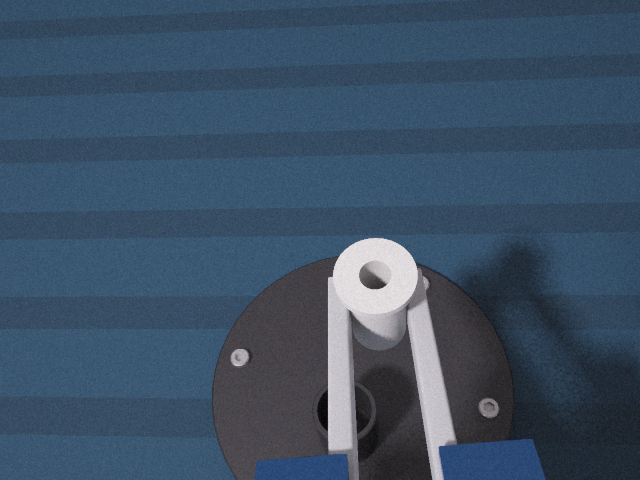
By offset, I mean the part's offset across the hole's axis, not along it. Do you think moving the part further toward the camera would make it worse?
No
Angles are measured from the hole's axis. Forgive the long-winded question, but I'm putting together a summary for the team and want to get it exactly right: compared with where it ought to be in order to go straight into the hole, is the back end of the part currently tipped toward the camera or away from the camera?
Toward
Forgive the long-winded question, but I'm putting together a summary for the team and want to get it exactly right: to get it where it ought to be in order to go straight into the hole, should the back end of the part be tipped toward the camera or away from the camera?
Away
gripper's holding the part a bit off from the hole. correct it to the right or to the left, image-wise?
to the left
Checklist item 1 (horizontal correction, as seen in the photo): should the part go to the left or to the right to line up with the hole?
Left
